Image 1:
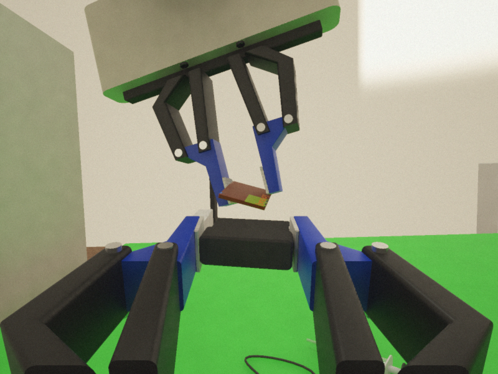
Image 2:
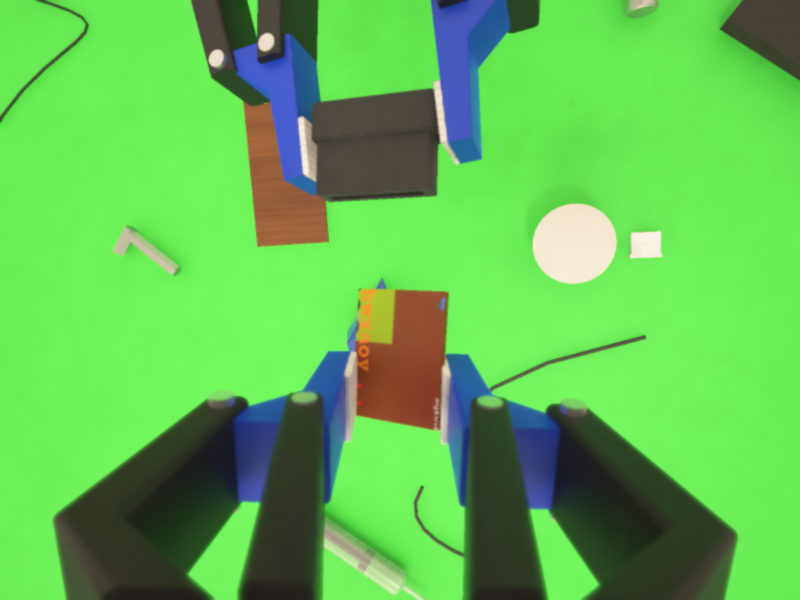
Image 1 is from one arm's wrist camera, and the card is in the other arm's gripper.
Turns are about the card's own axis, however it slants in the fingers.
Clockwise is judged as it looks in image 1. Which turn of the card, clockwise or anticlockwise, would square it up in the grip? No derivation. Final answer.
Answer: Anticlockwise
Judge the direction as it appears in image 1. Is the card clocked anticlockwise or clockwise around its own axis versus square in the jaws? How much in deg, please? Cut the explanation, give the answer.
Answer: 30 degrees clockwise
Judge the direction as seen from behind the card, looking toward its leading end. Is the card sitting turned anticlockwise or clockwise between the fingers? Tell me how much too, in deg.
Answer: 30 degrees anticlockwise
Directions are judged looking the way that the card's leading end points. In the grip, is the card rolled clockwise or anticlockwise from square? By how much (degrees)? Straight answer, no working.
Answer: 30 degrees anticlockwise
